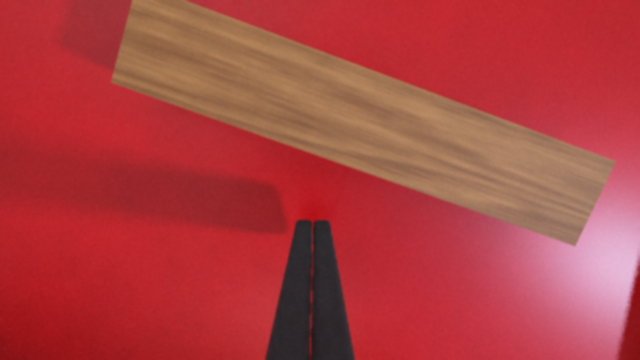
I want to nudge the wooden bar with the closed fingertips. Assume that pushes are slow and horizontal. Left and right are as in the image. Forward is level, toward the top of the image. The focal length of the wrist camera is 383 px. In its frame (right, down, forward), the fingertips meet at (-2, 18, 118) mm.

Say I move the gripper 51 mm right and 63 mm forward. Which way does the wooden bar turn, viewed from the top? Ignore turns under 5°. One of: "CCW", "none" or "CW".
CCW
